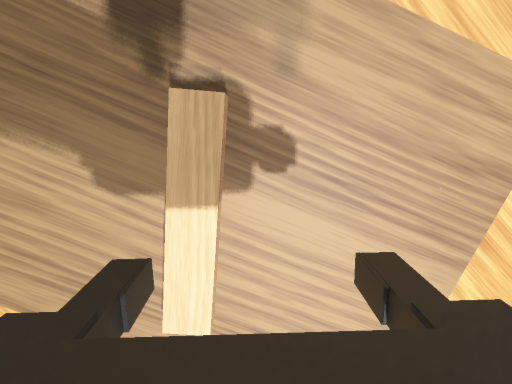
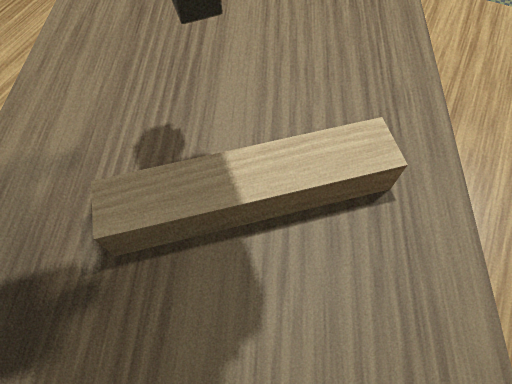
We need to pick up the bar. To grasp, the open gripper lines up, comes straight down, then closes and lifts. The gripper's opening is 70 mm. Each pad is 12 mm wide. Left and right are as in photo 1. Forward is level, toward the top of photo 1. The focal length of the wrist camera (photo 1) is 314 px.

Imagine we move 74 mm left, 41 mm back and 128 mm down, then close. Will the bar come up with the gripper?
No.

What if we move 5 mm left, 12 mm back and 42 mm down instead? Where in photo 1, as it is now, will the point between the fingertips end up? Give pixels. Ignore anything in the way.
(243, 255)

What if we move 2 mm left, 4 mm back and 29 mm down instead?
(250, 249)

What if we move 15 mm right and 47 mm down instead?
(283, 227)

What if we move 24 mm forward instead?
(254, 203)

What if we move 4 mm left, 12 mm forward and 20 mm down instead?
(244, 221)

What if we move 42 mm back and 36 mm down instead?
(253, 317)

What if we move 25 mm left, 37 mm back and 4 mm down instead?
(189, 355)

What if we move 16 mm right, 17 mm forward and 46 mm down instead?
(285, 195)
